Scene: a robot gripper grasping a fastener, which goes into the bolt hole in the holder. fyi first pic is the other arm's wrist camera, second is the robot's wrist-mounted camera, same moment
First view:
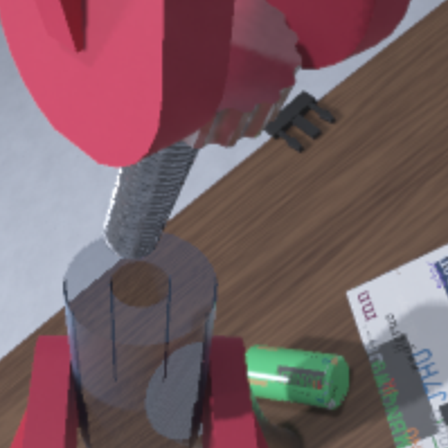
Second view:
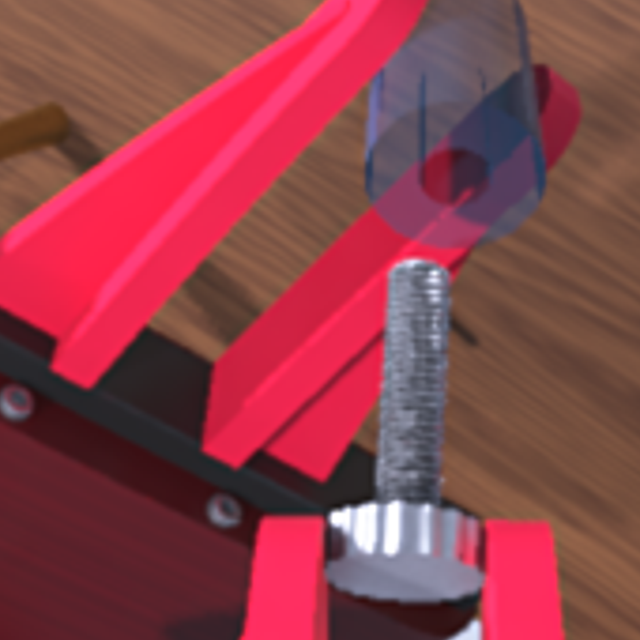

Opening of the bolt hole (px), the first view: (140, 283)
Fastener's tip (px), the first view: (130, 235)
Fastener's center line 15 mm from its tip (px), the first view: (161, 152)
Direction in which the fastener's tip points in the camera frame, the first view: [-0.18, 0.38, 0.91]
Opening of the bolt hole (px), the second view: (455, 177)
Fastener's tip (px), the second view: (419, 274)
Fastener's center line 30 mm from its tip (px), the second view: (404, 576)
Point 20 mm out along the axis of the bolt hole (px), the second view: (459, 306)
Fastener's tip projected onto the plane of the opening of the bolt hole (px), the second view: (419, 198)
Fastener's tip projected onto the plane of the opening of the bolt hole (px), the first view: (131, 311)
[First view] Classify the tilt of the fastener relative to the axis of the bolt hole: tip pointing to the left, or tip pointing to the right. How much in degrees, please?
Left, 11 deg
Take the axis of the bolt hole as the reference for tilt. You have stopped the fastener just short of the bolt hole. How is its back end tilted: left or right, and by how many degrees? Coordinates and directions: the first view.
Right, 11°
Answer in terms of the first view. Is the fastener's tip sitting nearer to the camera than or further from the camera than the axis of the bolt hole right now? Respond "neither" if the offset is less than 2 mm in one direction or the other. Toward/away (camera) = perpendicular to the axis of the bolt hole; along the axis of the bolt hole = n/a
Nearer
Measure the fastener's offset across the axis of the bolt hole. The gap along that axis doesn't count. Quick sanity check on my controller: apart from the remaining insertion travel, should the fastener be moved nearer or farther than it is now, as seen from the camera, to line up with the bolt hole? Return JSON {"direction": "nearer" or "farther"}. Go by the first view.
{"direction": "farther"}
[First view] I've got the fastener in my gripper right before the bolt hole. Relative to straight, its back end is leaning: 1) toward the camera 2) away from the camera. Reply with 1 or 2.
1
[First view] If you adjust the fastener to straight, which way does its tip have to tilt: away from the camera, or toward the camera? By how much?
Toward the camera, 17 degrees
